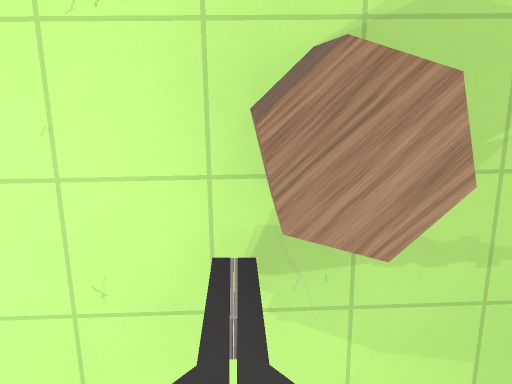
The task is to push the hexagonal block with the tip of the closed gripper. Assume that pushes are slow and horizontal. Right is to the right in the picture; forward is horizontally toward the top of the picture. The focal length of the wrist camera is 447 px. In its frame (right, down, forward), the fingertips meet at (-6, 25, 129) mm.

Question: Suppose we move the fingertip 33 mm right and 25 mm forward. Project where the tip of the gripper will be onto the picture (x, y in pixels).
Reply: (350, 193)

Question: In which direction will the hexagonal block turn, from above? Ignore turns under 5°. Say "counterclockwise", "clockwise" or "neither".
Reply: counterclockwise

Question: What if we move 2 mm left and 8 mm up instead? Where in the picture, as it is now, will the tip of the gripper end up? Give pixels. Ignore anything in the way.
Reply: (227, 293)

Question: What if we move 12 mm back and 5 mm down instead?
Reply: (234, 309)
